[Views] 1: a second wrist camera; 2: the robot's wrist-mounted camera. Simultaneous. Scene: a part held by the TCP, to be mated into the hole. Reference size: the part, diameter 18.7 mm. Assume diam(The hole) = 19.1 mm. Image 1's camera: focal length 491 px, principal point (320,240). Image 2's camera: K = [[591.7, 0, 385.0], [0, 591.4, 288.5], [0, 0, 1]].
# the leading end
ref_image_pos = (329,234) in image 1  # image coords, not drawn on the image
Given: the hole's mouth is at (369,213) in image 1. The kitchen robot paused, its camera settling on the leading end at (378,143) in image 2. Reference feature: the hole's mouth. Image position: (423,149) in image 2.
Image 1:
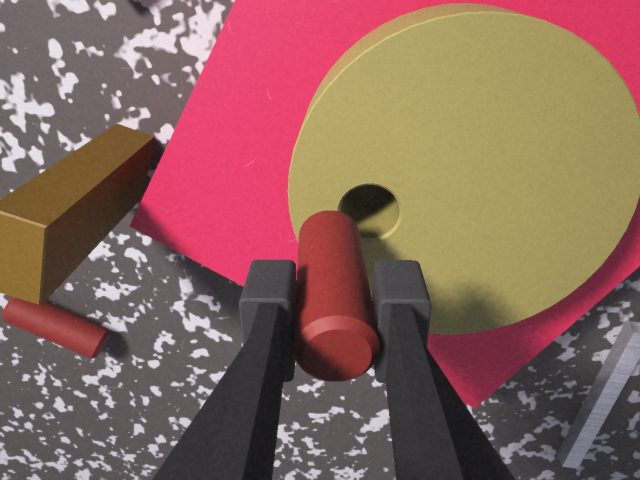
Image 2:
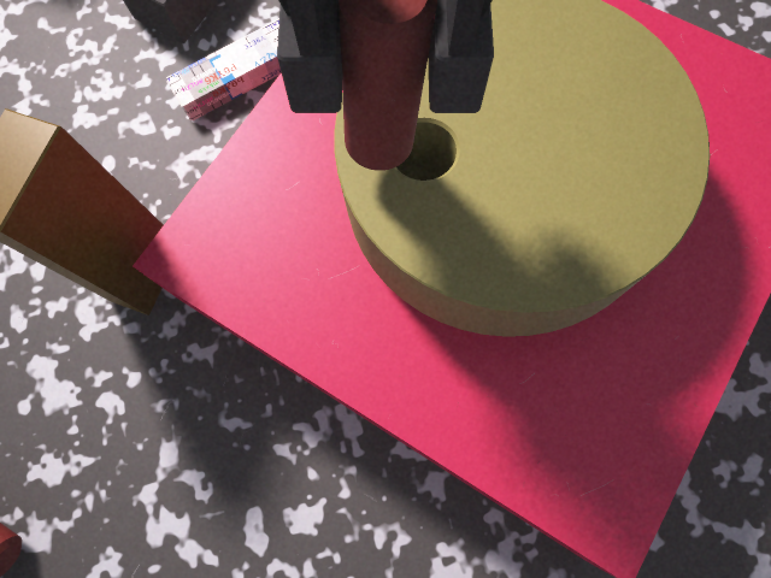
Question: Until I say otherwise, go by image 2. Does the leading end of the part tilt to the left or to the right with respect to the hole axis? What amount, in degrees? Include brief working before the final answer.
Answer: Leading end at (378,143)
30 mm back along its center line: (383,74)
If it were straight, that would be at (371,74)
The difference has a component of 11.5 px to the right
At about 4.42 px/mm, that's 11.5 / 4.42 = 2.6 mm
Its back end leans asin(2.6 / 30) = 5° that way, so its leading end points to the left
=> Left, 5 degrees
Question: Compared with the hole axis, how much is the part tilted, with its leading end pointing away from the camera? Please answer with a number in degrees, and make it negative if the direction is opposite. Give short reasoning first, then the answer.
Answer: Leading end at (378,143)
30 mm back along its center line: (383,74)
If it were straight, that would be at (371,74)
The difference has a component of 0.1 px further from the camera
At about 3.79 px/mm, that's 0.1 / 3.79 = 0.0 mm
Its back end leans asin(0.0 / 30) = 0° that way
=> 0
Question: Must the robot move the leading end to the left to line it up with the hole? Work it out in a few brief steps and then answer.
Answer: Leading end at (378,143), hole at (423,149)
Gap along the axis ≈ 9.2 mm
Pushed straight in, it lands at (380,159)
Its miss has a component of 43.6 px to the left
Scale that way ≈ 3.45 px/mm
Offset = 43.6 / 3.45 = 12.6 mm
=> No
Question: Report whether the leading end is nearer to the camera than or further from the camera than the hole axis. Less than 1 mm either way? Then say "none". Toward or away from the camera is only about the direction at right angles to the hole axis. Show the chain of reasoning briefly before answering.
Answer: Image 2: leading end at (378,143), hole at (423,149)
Image 1: leading end at (329,234), hole at (369,213)
Let g be the gap along the axis, d the offset away from image 2's camera, and s the offset to the right in image 2
s ≈ -12.6 mm
In image 2 it looks 1.3 mm out along the axis: 0.5 g + 0.87 d + 0.06 s = 1.3
In image 1 it looks 6.0 mm out along the axis: 0.44 g - 0.9 d + 0.05 s = 6.0
Solving: g = 9.1 mm, d = -2.9 mm
=> Nearer
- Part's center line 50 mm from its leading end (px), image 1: (336,342)
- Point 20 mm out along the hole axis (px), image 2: (425,109)
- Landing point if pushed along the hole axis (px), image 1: (330,221)
